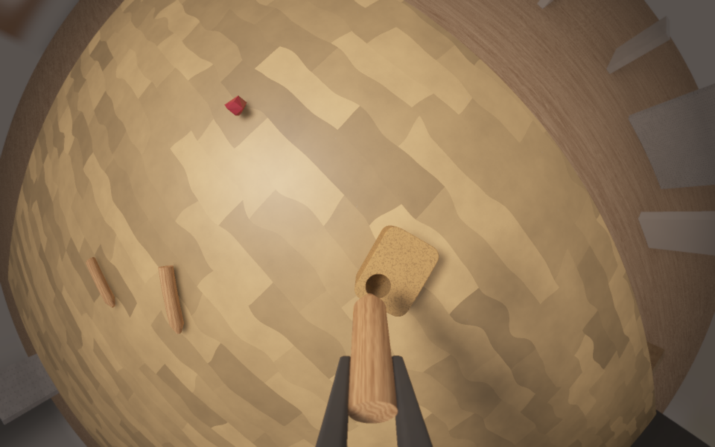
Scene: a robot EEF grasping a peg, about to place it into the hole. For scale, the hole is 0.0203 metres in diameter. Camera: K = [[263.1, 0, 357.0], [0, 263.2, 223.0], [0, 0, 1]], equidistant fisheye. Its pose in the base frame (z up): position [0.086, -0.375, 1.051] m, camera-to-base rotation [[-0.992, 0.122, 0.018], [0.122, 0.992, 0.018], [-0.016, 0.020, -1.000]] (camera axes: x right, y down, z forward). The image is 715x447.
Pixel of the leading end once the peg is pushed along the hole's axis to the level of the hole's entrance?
(367, 280)
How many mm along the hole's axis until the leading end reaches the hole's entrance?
Unclear at this size: roughly 30 to 52 mm. A closer look would settle it.
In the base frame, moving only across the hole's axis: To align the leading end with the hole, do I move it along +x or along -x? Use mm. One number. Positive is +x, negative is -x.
-7.6
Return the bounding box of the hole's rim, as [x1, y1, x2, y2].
[365, 273, 390, 298]
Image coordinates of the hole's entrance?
(378, 286)
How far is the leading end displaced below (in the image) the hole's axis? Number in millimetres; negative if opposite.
-4.3
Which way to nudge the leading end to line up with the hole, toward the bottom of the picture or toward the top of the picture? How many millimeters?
down, 4.3 mm
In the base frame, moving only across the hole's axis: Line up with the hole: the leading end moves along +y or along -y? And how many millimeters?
+y, 5.3 mm
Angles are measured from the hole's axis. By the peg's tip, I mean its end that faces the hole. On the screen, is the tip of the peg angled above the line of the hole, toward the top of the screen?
Yes
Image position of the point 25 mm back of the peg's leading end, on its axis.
(370, 324)
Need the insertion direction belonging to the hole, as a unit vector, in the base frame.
[0.00, 0.00, -1.00]
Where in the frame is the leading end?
(369, 297)
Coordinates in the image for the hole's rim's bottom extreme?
(377, 298)
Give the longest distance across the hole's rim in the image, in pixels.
26 px
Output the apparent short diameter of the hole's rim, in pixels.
24 px
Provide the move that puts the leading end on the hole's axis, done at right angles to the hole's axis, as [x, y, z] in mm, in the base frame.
[-7.6, 5.3, 0.0]
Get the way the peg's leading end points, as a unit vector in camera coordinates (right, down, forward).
[0.02, -0.33, 0.94]
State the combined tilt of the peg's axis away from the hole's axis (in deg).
18 degrees
